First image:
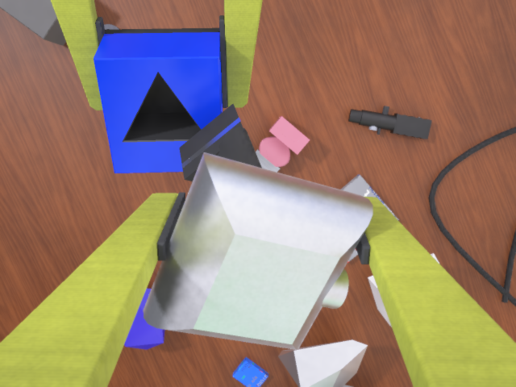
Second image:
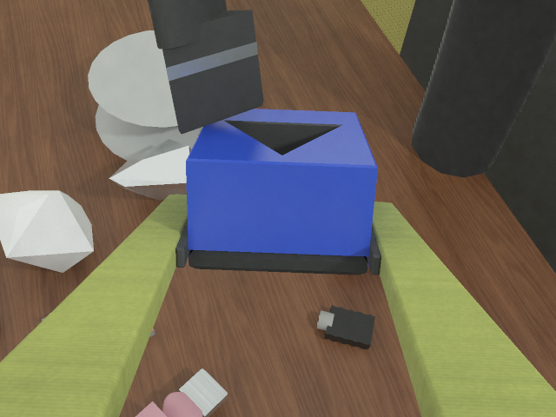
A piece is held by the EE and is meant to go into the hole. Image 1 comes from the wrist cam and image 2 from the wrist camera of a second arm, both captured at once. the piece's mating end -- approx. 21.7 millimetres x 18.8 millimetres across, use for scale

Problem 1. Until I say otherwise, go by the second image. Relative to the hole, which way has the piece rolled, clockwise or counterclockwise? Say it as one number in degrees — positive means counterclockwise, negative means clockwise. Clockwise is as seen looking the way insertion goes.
-23

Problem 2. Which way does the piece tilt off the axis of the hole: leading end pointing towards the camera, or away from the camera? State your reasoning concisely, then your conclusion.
Leading end at x=209, y=113
20 mm back along its center line: x=193, y=22
If it were straight, that would be at x=207, y=20
The difference has a component of 1.2 px towards the camera
At about 0.65 px/mm, that's 1.2 / 0.65 = 1.8 mm
Its tail end leans asin(1.8 / 20) = 5° that way, so its leading end points away from the camera
Answer: Away

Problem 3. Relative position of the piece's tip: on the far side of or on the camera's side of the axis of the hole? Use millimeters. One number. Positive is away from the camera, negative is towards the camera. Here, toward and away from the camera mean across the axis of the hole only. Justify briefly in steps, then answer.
The second image: leading end at x=209, y=113, hole at x=283, y=132
The first image: leading end at x=218, y=138, hole at x=163, y=119
Let g be the gap along the axis, d the offset away from the second image's camera, and s the offset to the right in the second image
s ≈ -16.3 mm
In the second image it looks 3.5 mm out along the axis: 0.96 g + 0.28 d + 0.02 s = 3.5
In the first image it looks 2.5 mm out along the axis: 0.5 g + 0.82 d + 0.26 s = 2.5
Solving: g = 1.9 mm, d = 7.0 mm
Answer: +7.0

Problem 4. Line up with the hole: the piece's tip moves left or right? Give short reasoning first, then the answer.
Leading end at x=209, y=113, hole at x=283, y=132
Gap along the axis ≈ 1.9 mm
Pushed straight in, it lands at x=209, y=121
Its miss has a component of 73.9 px left
Scale that way ≈ 4.54 px/mm
Offset = 73.9 / 4.54 = 16.3 mm
Answer: Right

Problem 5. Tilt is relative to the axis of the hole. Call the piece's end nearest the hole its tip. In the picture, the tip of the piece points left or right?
right

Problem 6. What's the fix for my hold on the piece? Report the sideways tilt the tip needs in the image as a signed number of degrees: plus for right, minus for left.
-8°
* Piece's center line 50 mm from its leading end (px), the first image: x=246, y=228
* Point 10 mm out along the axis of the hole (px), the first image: x=160, y=136
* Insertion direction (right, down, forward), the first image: [-0.05, -0.60, 0.80]
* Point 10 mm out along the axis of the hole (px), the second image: x=284, y=86
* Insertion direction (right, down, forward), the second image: [-0.03, 0.92, 0.40]
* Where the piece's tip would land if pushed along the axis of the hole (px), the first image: x=218, y=135

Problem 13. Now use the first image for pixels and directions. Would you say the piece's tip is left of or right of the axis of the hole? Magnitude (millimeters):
Right, 17.4 mm

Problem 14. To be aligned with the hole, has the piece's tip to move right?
No
